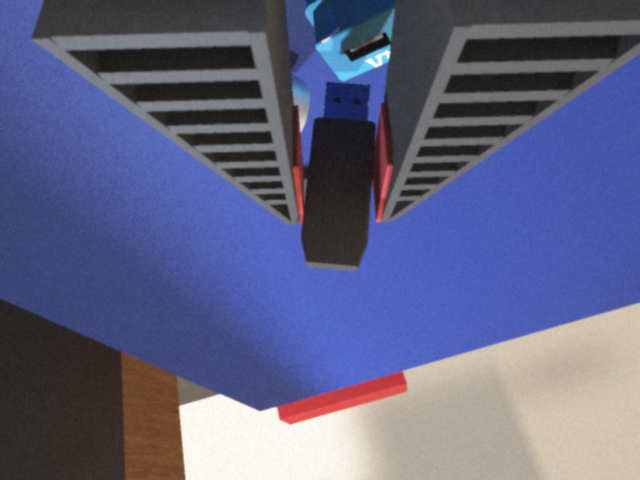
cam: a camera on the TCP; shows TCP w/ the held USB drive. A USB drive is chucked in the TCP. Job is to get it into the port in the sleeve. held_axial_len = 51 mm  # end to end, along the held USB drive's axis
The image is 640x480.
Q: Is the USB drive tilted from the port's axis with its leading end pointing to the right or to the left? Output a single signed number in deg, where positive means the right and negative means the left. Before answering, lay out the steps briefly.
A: Leading end at (348, 87)
50 mm back along its center line: (332, 264)
If it were straight, that would be at (367, 256)
The difference has a component of 37.9 px to the left
At about 4.18 px/mm, that's 37.9 / 4.18 = 9.1 mm
Its back end leans asin(9.1 / 50) = 10° that way, so its leading end points to the right
=> 10
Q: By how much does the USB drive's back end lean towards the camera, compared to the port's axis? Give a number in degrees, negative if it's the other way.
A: -6
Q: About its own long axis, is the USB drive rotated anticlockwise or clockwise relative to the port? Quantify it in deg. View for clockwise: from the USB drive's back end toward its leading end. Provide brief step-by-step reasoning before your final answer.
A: Across its leading end, its midline runs from (326, 85) to (369, 88)
Matched to the port, that would run from (329, 91) to (368, 82)
So it's rolled about 28° clockwise
=> Clockwise, 28 degrees
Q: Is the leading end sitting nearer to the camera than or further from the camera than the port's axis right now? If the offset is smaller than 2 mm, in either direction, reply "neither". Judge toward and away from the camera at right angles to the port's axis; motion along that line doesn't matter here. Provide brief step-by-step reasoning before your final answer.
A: Leading end at (348, 87), port at (367, 47)
Gap along the axis ≈ 8.8 mm
Pushed straight in, it lands at (345, 62)
Its miss has a component of 11.3 px further from the camera
Scale that way ≈ 2.7 px/mm
Offset = 11.3 / 2.7 = 4.2 mm
=> Further
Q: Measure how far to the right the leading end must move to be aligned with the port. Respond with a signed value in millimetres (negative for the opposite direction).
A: 6.7
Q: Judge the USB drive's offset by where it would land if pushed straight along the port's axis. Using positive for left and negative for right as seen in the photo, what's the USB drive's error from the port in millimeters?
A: +6.7 mm
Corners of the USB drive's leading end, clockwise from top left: (326, 80), (370, 84), (369, 93), (326, 90)
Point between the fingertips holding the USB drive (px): (338, 195)
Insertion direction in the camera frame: [-0.07, -0.91, 0.40]
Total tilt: 12 degrees
